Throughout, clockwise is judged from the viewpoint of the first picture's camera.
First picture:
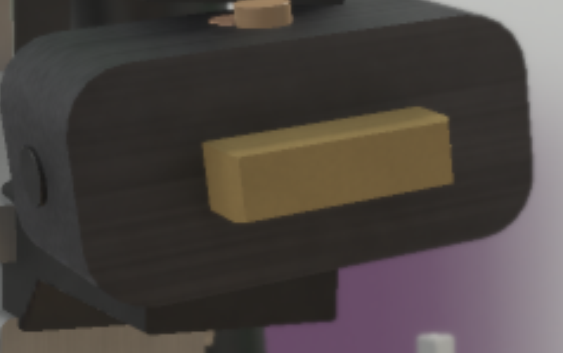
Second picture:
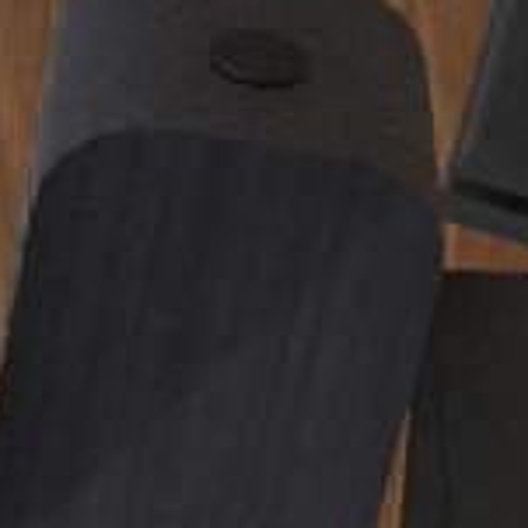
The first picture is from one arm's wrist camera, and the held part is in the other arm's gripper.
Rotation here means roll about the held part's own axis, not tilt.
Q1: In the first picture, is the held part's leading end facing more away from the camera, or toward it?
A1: Toward

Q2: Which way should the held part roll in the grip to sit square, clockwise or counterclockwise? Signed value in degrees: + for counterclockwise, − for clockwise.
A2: -8

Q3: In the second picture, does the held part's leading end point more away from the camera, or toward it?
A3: Away
